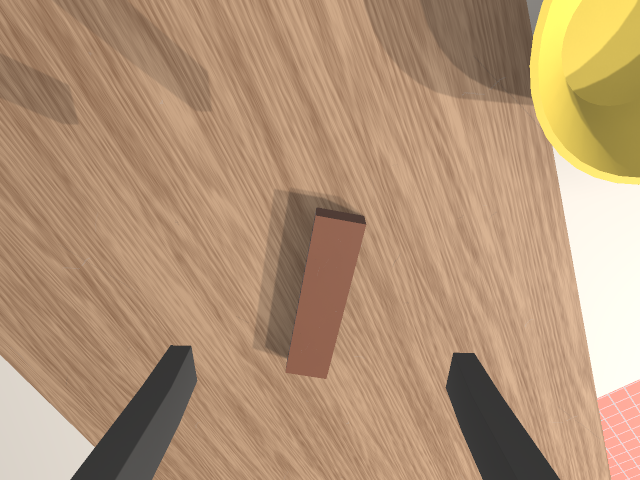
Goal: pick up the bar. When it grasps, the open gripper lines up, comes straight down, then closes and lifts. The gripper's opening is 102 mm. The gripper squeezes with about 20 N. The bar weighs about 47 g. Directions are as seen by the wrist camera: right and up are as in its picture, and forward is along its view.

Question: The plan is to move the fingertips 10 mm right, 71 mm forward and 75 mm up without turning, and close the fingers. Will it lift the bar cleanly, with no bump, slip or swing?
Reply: No.

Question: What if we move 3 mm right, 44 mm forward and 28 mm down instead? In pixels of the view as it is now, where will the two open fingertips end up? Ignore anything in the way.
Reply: (228, 390) and (425, 395)

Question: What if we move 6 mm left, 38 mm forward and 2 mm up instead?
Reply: (208, 334) and (411, 339)

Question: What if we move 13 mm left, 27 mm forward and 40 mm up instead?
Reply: (187, 261) and (402, 266)

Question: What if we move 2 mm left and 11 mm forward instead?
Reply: (197, 355) and (434, 361)
